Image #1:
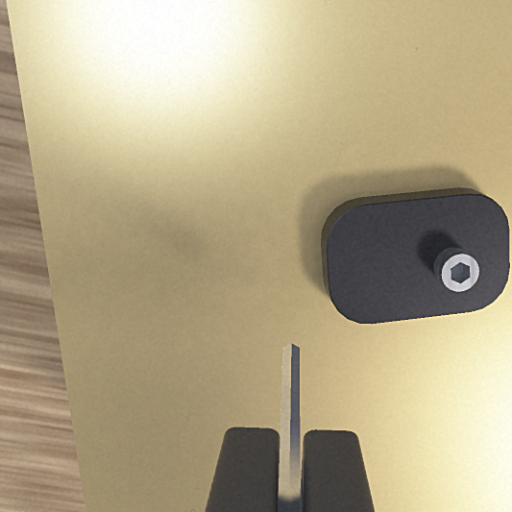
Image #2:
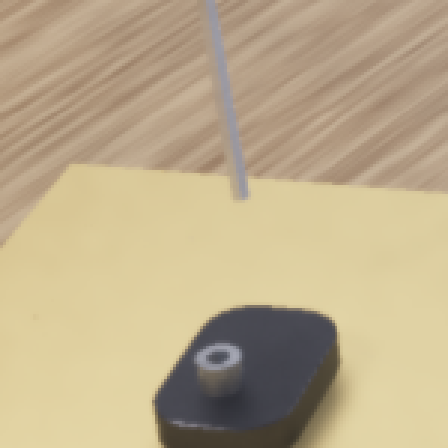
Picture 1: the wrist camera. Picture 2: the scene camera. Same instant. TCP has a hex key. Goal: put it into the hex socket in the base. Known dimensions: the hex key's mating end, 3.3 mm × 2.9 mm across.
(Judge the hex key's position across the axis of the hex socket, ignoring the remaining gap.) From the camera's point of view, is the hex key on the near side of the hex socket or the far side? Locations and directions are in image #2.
The far side.
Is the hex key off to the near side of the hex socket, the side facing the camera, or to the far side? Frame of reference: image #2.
far
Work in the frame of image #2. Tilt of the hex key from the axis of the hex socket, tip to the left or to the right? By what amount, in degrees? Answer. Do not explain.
2.2° right
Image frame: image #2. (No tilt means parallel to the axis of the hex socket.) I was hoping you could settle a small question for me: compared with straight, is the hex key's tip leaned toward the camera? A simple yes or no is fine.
Yes
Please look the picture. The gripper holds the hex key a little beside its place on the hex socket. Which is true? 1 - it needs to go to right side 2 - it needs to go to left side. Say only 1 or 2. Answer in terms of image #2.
2
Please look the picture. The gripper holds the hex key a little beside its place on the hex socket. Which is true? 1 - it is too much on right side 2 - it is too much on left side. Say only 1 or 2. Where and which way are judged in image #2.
1
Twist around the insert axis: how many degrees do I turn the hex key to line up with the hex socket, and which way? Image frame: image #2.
5.9°, counterclockwise
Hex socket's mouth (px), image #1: (460, 272)
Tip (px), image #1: (291, 351)
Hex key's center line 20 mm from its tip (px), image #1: (290, 414)
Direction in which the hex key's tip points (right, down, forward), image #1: [-0.01, -0.39, 0.92]
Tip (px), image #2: (241, 199)
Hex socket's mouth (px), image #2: (218, 357)
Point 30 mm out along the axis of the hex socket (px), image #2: (194, 189)
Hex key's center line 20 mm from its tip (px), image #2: (221, 84)
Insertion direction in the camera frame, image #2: [0.10, 0.91, 0.41]
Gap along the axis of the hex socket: 8.9 mm
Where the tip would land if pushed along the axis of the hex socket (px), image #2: (247, 245)
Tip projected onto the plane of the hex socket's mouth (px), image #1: (284, 333)
